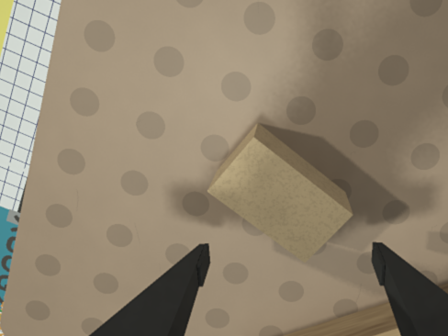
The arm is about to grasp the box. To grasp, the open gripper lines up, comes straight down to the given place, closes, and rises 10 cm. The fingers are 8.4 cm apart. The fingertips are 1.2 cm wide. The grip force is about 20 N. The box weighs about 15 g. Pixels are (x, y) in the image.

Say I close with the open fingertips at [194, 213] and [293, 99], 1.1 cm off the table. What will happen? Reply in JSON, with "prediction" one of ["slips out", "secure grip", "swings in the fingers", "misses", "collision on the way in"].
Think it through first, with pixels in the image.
Way in: clear.
The fingers overlap it by 1.4 cm from their tips.
Width at the pads: 3.6 cm
Once gripped, the pads press on it head-on.
Weight: about 15 g
Center of mass: [281, 191], 2.9 cm horizontally from the middle of where it's gripped
The pads can hold that.
Answer: {"prediction": "secure grip"}
